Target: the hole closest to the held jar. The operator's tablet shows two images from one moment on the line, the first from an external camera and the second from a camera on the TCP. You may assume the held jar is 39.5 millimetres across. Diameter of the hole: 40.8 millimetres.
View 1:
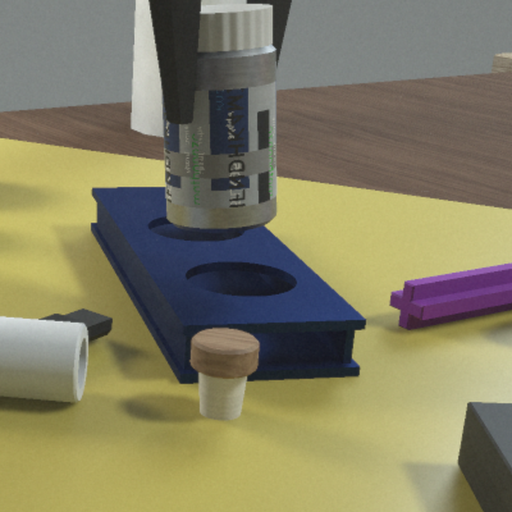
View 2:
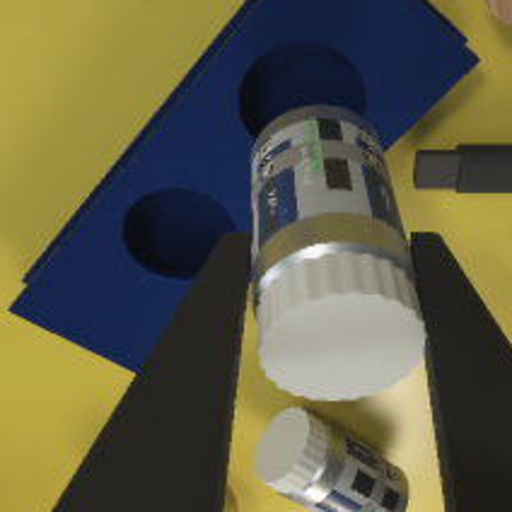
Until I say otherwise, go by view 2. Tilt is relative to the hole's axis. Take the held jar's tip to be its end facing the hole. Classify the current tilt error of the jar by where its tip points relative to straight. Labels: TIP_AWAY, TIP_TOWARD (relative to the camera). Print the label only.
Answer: TIP_TOWARD

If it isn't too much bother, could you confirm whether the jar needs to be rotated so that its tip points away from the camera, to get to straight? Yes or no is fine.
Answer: Yes

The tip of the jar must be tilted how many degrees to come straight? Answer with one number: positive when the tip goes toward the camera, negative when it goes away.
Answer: -5.1°

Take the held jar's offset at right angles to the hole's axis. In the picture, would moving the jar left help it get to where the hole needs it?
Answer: Yes

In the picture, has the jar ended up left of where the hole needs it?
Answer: No

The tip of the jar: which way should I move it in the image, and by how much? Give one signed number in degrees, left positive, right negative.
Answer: -1.8°

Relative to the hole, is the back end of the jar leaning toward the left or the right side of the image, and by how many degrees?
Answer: Toward the right side, 1.8 degrees

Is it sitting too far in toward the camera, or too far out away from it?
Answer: Too far out away from it
